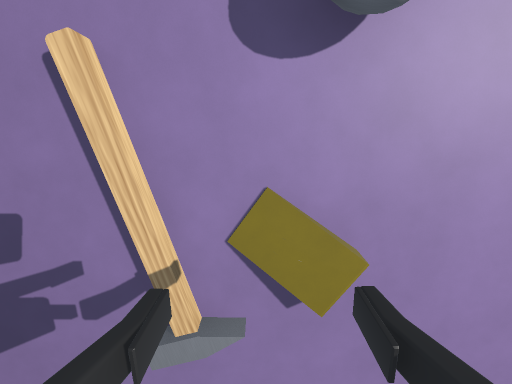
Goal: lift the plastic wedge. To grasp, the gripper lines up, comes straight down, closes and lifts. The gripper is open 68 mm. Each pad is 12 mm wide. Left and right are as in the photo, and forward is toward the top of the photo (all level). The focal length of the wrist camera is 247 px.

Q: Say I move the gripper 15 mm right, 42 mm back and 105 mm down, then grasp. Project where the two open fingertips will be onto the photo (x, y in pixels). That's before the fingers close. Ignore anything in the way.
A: (236, 261) and (318, 260)

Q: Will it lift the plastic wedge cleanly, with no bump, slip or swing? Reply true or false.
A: false
